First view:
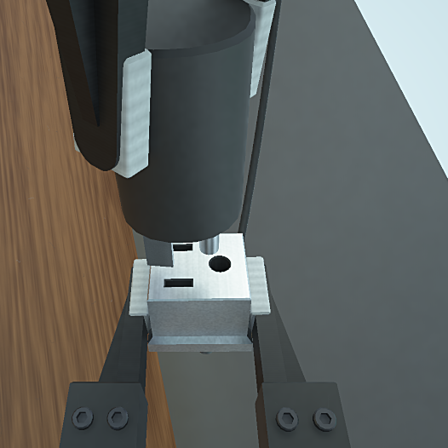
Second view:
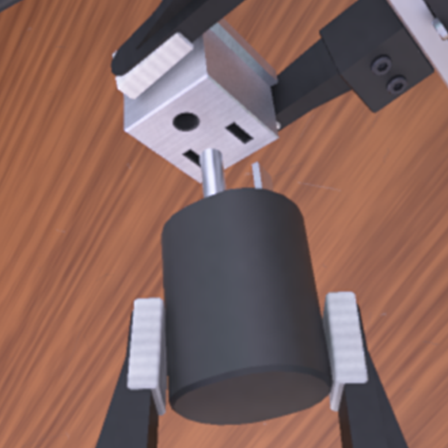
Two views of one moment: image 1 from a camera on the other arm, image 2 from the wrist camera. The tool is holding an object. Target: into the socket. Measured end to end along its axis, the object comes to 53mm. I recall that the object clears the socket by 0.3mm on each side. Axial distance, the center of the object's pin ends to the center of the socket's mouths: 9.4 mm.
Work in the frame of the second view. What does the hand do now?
Turn the object 7.2 deg anticlockwise, as seen from its rear end. Move the object 4 mm to the left and 1 mm nearer to the camera. Then push it straight in.

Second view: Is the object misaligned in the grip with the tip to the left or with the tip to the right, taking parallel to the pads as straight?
left
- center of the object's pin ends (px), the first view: (185, 247)
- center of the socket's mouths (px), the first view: (197, 264)
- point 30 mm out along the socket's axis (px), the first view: (195, 172)
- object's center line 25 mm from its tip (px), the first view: (181, 163)
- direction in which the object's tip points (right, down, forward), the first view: [0.06, 0.71, 0.70]
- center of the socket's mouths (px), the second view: (203, 135)
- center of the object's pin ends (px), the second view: (225, 168)
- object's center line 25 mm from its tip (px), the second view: (236, 266)
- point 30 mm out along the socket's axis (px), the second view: (214, 247)
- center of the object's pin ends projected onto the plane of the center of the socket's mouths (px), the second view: (221, 136)
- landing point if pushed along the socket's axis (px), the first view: (186, 272)
